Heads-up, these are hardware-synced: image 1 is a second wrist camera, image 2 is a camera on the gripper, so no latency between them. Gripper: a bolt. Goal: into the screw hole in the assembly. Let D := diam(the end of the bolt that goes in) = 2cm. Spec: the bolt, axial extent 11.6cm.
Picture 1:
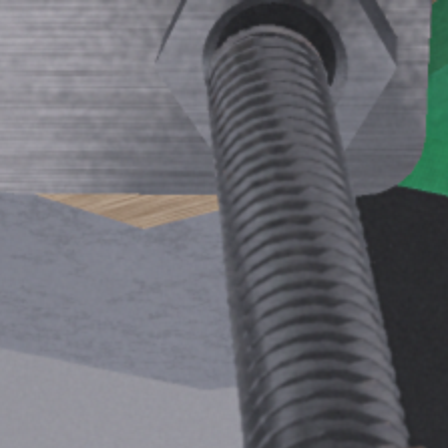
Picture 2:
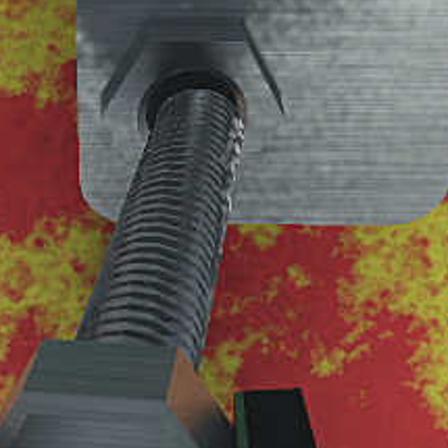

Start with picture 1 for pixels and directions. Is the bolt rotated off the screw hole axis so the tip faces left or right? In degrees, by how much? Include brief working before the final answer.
Tip at x=265, y=78
50 mm back along its center line: x=296, y=265
If it were straight, that would be at x=238, y=240
The difference has a component of 61.5 px right
At about 7.35 px/mm, that's 61.5 / 7.35 = 8.4 mm
Its back end leans asin(8.4 / 50) = 10° that way, so its tip points left
Answer: 10 degrees left
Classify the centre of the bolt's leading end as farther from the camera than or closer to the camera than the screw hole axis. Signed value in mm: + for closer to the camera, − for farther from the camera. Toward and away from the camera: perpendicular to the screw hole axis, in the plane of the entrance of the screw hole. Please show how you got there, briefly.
Picture 1: tip at x=265, y=78, screw hole at x=274, y=67
Picture 2: tip at x=198, y=130, screw hole at x=192, y=118
Let g be the gap along the axis, d the offset away from picture 1's camera, and s the offset to the right in picture 1
s ≈ -1.2 mm
In picture 1 it looks 2.0 mm out along the axis: 0.42 g + 0.91 d + 0.01 s = 2.0
In picture 2 it looks 2.7 mm out along the axis: 0.48 g - 0.84 d - 0.27 s = 2.7
Solving: g = 4.9 mm, d = 0.0 mm
Answer: 0.0
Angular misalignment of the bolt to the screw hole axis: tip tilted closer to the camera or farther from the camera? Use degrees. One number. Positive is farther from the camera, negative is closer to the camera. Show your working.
Tip at x=265, y=78
50 mm back along its center line: x=296, y=265
If it were straight, that would be at x=238, y=240
The difference has a component of 17.3 px farther from the camera
At about 6.3 px/mm, that's 17.3 / 6.3 = 2.7 mm
Its back end leans asin(2.7 / 50) = 3° that way, so its tip points closer to the camera
Answer: -3
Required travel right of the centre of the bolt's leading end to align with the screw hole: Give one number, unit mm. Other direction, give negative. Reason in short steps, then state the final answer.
Tip at x=265, y=78, screw hole at x=274, y=67
Gap along the axis ≈ 4.8 mm
Pushed straight in, it lands at x=267, y=65
Its miss has a component of 7.2 px left
Scale that way ≈ 6.05 px/mm
Offset = 7.2 / 6.05 = 1.2 mm
Answer: 1.2
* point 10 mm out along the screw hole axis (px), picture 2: x=193, y=141
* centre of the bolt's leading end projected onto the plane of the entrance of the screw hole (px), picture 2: x=197, y=119
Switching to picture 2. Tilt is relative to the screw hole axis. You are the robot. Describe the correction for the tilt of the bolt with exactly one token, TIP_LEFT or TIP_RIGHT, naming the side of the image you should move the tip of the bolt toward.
TIP_LEFT
